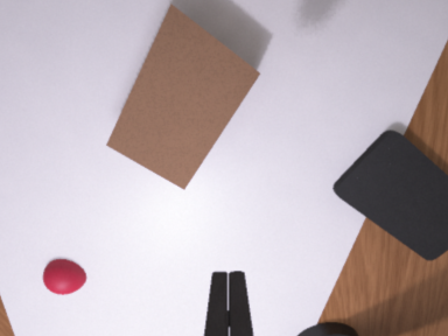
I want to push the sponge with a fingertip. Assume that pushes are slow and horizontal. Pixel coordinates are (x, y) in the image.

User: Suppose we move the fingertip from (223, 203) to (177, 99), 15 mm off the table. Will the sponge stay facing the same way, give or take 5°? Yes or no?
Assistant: No
